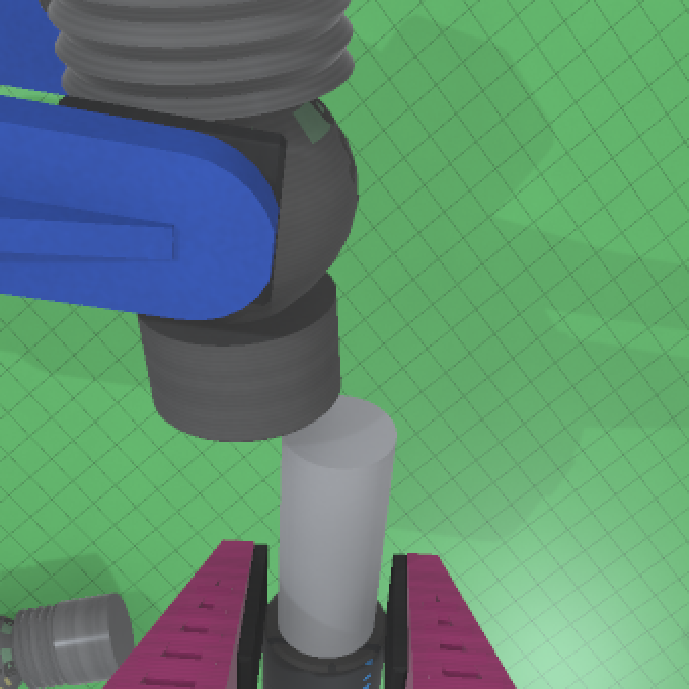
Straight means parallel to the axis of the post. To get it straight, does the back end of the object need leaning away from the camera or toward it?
Toward the camera

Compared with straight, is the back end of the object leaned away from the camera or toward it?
Away from the camera

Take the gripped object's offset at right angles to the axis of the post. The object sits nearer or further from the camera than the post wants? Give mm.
Further, 2 mm.

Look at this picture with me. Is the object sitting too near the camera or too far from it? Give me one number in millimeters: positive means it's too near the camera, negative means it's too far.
-2 mm

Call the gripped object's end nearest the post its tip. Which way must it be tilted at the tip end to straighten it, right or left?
left

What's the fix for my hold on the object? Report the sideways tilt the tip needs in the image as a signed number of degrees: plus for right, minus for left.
-6°

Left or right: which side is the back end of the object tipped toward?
Left

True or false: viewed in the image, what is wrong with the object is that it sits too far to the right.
False

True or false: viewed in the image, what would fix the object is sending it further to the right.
True

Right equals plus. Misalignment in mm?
-10 mm
